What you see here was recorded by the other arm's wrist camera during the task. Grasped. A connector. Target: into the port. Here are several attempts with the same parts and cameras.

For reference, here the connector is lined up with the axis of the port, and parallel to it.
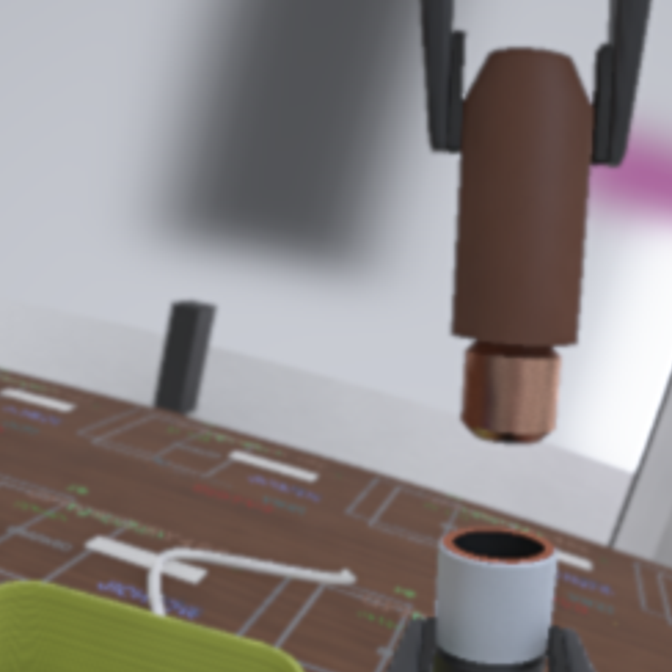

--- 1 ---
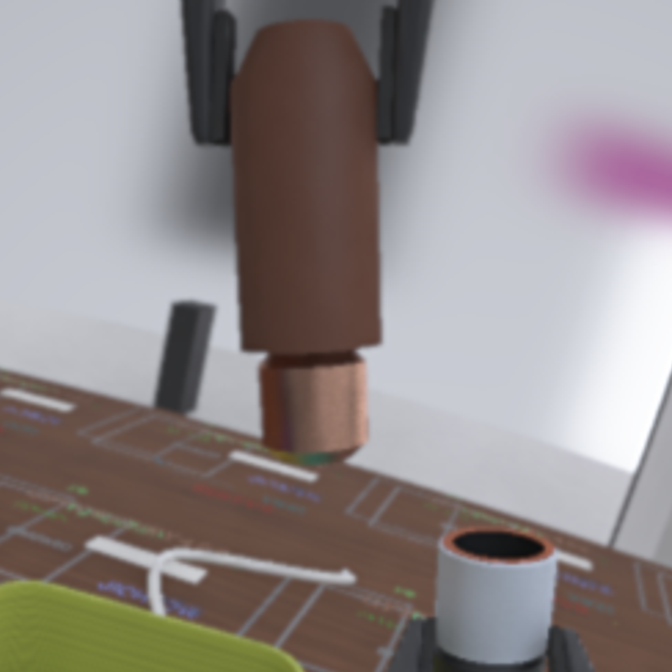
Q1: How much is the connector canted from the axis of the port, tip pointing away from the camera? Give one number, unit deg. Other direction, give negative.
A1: 0
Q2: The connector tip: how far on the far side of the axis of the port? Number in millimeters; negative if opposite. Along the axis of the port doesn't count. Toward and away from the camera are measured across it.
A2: -13.2
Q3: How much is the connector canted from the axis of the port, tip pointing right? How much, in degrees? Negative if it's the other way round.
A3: 3
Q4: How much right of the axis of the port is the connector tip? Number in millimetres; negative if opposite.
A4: -25.1
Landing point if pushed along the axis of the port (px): [315, 568]
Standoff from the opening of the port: 15.0 mm

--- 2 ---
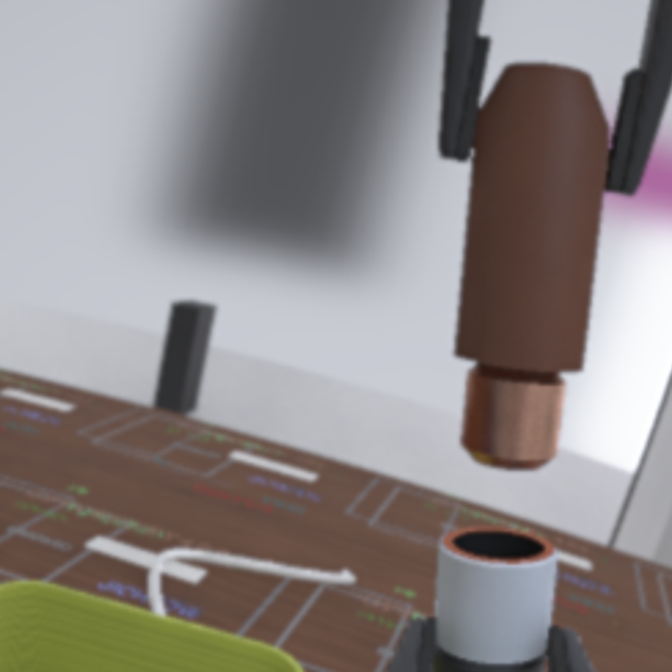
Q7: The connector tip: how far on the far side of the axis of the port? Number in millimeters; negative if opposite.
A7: -3.6
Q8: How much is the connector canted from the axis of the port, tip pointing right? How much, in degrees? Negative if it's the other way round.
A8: -2
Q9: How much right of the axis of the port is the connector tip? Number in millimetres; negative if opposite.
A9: 0.3
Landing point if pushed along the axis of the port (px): [499, 552]
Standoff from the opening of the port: 13.1 mm

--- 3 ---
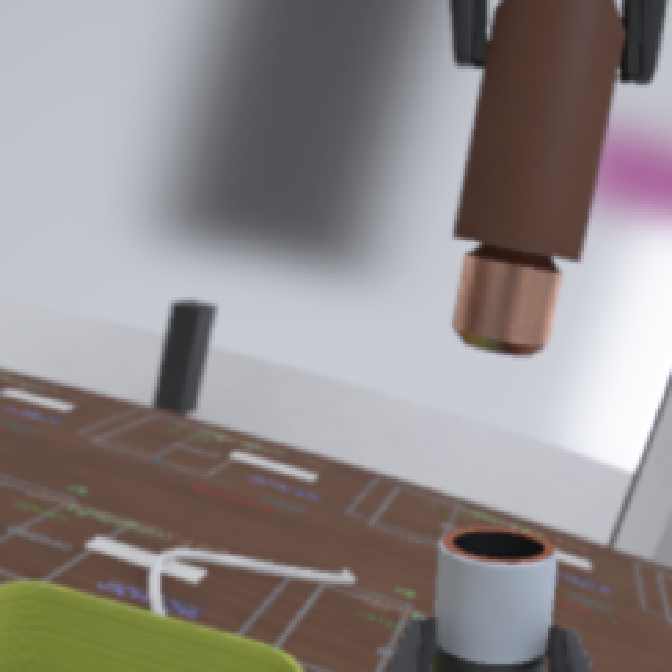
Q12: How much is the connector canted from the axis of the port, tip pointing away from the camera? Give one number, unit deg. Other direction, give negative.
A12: 1
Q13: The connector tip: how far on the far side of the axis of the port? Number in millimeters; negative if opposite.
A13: -0.4
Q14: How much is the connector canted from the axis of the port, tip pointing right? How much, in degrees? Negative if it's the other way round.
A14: -7
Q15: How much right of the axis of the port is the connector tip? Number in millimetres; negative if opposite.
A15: -2.2
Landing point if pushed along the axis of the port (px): [483, 544]
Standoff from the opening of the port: 28.3 mm

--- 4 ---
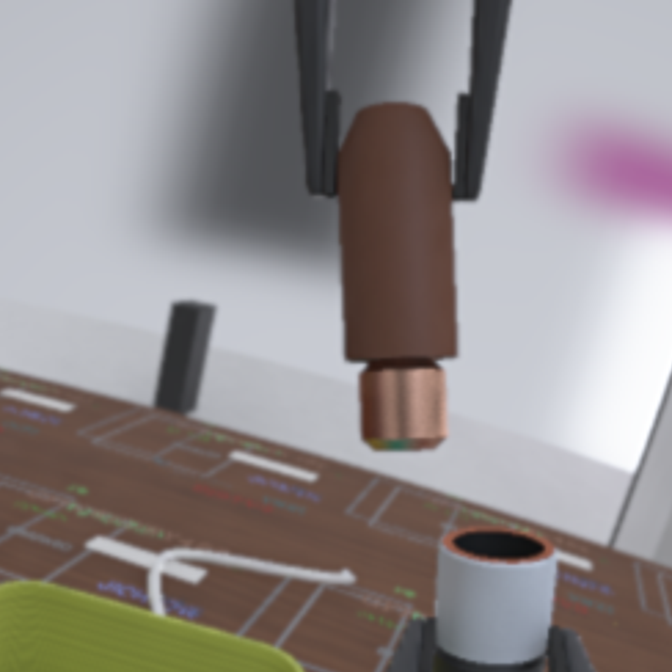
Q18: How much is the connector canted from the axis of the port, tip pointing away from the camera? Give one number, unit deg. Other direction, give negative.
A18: -10
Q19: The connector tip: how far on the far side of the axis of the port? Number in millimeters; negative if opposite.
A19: 10.0
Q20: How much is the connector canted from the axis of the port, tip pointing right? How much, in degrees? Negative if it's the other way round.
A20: 5
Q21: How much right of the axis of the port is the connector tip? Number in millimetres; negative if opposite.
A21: -14.8
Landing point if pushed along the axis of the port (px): [402, 518]
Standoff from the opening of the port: 10.9 mm

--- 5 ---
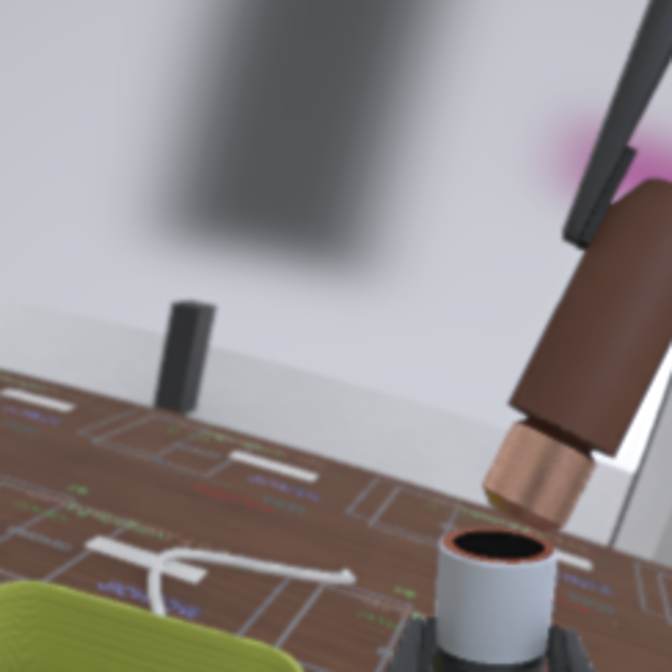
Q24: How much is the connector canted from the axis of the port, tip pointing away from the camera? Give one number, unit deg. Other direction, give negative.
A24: -14
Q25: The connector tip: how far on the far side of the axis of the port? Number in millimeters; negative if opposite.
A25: -0.7
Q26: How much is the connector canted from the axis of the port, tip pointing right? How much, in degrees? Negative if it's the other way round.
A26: -22
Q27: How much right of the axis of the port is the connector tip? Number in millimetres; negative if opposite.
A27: 2.3
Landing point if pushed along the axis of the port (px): [514, 547]
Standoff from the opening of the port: 4.4 mm
